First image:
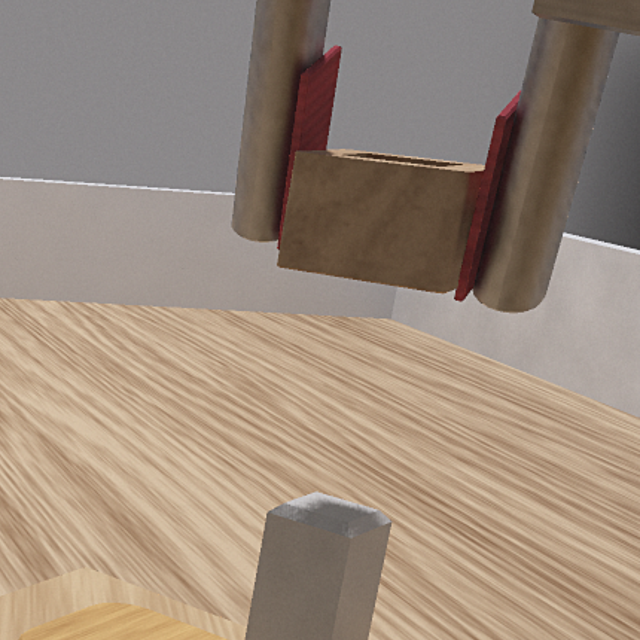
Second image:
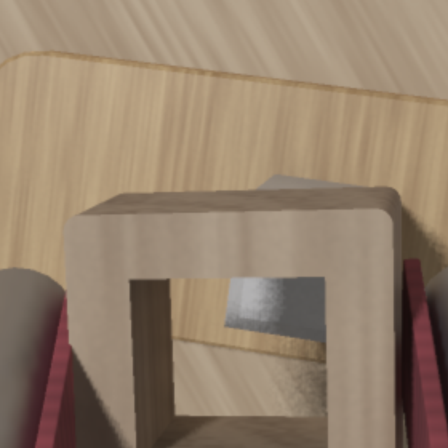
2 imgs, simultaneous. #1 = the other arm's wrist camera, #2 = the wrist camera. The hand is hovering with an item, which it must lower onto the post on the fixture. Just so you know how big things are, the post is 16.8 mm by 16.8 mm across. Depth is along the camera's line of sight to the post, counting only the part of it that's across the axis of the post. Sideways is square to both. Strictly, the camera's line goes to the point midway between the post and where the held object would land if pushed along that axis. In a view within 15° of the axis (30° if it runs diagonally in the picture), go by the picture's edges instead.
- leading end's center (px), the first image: (380, 273)
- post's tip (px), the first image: (331, 506)
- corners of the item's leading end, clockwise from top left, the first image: (274, 266), (325, 254), (483, 279), (444, 294)
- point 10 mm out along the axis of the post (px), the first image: (341, 455)
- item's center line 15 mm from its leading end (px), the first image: (397, 187)
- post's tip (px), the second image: (294, 276)
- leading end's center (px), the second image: (256, 332)
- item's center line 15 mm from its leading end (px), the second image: (235, 363)
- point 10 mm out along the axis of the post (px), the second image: (286, 288)
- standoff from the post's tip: 4.36 cm
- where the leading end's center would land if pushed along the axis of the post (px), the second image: (299, 268)
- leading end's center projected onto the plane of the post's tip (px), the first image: (336, 506)
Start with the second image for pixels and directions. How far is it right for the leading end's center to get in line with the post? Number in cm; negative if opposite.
-0.05
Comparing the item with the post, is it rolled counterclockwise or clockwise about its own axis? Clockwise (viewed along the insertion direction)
counterclockwise
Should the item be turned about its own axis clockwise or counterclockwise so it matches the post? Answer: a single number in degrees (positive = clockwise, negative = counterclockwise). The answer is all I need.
9.3
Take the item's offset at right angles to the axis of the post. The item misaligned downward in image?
No
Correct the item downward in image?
Yes
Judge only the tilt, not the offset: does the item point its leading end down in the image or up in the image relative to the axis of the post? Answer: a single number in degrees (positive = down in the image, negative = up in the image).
0.0
